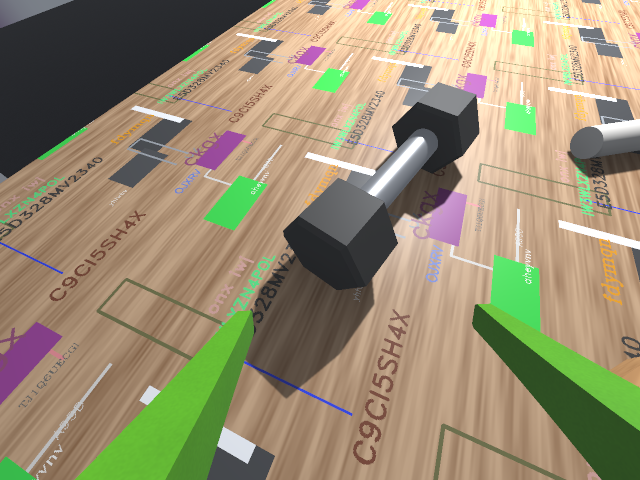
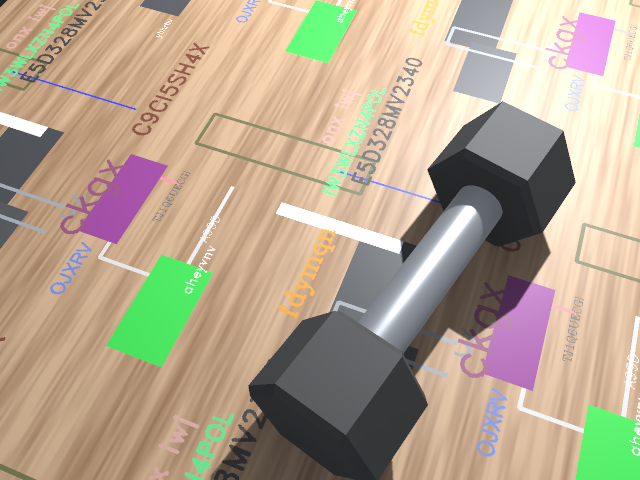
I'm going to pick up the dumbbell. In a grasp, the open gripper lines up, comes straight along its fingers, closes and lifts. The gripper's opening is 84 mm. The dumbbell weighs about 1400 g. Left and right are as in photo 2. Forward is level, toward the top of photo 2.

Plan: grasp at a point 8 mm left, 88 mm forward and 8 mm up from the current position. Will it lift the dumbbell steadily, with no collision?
No
